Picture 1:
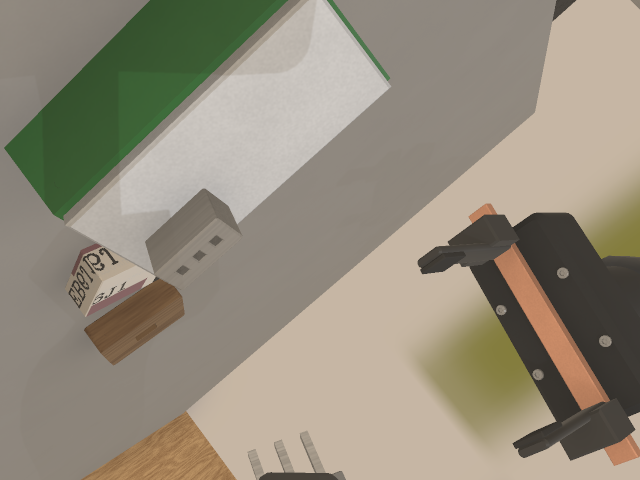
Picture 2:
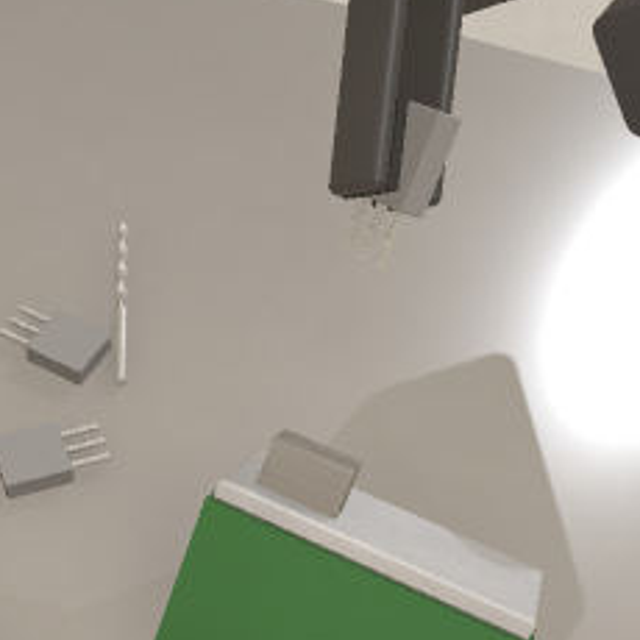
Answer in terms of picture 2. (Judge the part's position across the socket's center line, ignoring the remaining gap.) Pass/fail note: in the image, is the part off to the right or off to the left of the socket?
Off to the left
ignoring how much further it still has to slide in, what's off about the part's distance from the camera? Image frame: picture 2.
it's too close
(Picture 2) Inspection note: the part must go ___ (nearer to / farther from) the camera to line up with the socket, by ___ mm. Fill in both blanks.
Farther from, 10.2 mm
